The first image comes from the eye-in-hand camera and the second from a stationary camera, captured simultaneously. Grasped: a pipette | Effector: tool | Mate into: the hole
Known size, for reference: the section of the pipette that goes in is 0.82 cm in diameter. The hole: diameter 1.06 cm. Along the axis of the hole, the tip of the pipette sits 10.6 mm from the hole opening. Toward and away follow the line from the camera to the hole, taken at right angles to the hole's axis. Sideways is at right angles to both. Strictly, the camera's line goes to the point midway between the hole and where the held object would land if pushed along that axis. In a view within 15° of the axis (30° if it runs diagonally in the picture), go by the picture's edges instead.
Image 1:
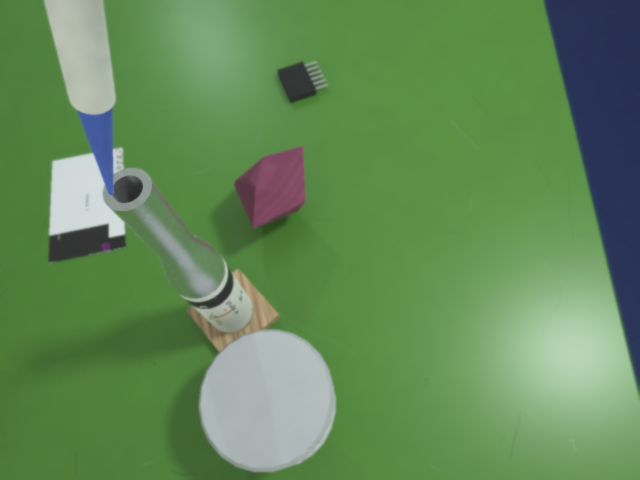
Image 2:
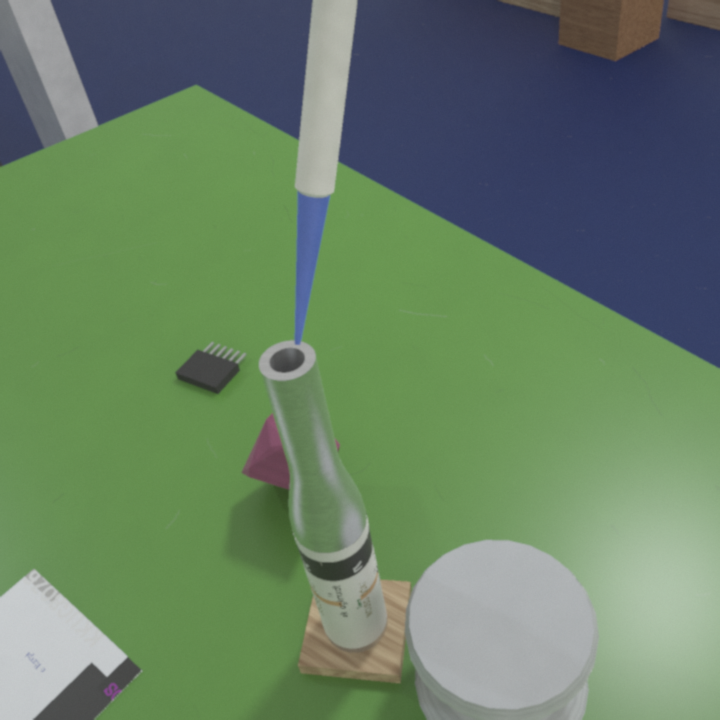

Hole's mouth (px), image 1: (127, 189)
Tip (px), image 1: (110, 192)
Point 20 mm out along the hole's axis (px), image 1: (98, 155)
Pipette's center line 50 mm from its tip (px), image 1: (89, 80)
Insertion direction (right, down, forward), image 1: [0.06, 0.41, 0.91]
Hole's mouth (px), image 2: (287, 360)
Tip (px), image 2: (297, 343)
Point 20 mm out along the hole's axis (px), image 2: (273, 307)
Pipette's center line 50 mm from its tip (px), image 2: (316, 166)
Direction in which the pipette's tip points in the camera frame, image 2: [-0.13, 0.86, 0.49]
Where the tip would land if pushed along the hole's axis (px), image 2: (304, 371)
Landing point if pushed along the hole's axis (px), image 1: (125, 208)

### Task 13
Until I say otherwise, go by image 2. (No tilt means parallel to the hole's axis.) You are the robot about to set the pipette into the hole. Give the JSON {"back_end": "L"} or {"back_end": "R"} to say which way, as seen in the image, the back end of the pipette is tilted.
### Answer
{"back_end": "R"}

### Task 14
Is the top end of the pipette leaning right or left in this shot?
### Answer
Right.

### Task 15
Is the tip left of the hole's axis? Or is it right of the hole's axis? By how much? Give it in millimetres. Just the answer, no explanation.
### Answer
Right, 3.9 mm

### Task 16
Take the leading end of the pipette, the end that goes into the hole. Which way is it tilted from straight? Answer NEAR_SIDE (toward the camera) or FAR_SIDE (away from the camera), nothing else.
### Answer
NEAR_SIDE

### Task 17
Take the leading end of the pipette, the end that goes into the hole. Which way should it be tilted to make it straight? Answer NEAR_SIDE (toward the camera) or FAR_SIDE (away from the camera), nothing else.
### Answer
FAR_SIDE

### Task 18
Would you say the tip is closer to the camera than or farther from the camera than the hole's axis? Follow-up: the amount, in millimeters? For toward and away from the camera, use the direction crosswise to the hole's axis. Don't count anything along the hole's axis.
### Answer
Closer, 6.4 mm

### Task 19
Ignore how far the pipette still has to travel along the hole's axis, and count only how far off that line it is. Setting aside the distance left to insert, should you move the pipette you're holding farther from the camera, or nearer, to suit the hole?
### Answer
Farther
